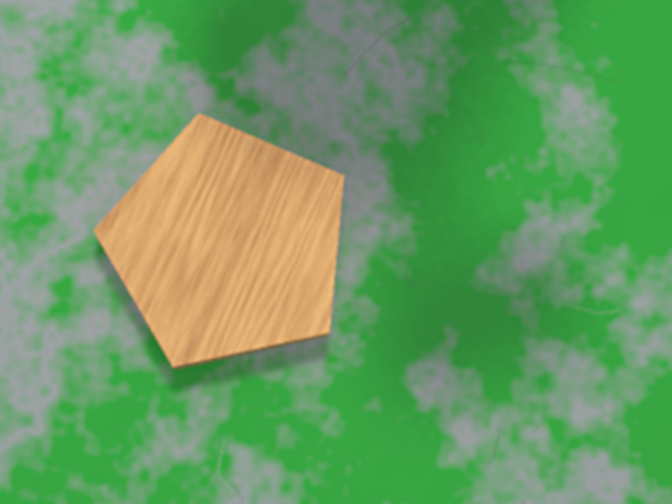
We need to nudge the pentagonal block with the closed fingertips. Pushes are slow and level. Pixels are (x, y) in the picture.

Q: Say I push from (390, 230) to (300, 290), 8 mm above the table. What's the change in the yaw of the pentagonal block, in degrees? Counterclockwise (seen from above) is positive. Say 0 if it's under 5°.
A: -18
